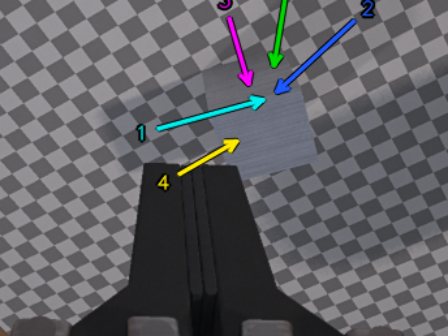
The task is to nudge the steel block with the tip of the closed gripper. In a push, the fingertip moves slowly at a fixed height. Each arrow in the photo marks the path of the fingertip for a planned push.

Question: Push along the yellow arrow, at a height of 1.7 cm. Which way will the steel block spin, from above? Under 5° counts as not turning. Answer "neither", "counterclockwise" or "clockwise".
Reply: counterclockwise
